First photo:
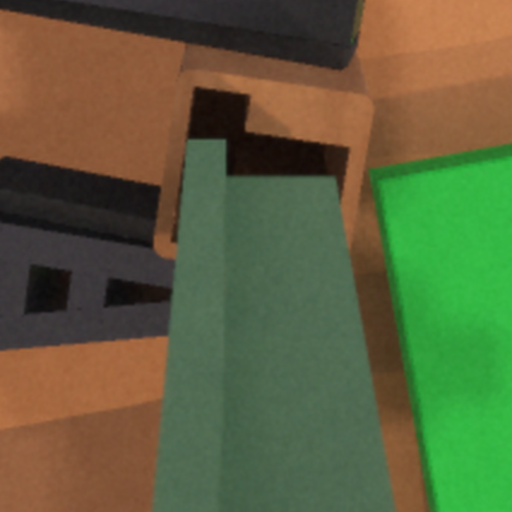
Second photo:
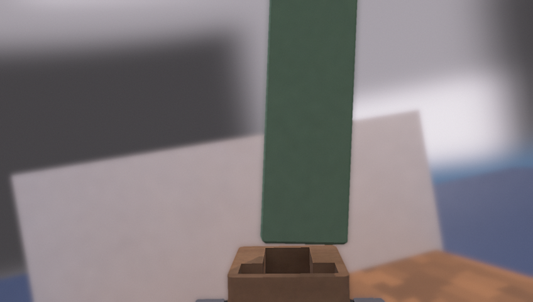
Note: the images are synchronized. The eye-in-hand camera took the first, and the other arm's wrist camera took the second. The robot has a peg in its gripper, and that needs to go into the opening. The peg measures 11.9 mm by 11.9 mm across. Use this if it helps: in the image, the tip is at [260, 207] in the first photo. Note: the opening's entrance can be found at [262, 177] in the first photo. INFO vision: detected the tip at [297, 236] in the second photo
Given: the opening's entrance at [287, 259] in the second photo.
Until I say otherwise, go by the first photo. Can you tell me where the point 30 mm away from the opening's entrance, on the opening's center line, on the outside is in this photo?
[263, 301]
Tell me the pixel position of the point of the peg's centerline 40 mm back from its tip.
[271, 452]
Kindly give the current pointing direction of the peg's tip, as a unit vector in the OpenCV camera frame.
[0.02, -0.24, 0.97]
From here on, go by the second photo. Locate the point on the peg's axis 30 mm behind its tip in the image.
[305, 35]
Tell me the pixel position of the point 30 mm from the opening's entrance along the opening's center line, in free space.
[283, 58]
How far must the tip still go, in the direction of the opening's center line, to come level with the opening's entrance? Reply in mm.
3.4 mm
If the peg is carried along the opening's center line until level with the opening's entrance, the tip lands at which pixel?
[298, 258]
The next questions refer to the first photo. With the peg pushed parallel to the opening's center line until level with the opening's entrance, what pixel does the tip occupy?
[260, 195]
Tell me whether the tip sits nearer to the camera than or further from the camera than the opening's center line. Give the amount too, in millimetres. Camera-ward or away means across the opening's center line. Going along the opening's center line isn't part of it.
Further, 1.6 mm
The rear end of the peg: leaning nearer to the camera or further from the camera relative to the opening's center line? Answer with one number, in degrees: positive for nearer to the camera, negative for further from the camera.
-4
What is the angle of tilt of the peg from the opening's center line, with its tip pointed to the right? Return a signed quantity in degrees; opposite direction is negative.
-1
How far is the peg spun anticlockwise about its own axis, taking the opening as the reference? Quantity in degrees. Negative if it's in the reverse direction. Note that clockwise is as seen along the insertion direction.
+8
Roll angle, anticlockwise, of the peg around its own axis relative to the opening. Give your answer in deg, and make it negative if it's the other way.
+8
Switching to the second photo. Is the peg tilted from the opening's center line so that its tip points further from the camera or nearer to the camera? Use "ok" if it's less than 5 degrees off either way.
ok
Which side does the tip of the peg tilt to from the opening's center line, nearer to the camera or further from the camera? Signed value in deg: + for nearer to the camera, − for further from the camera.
+1
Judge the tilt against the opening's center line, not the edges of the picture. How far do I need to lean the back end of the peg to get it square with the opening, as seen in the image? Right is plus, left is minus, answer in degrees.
-3°
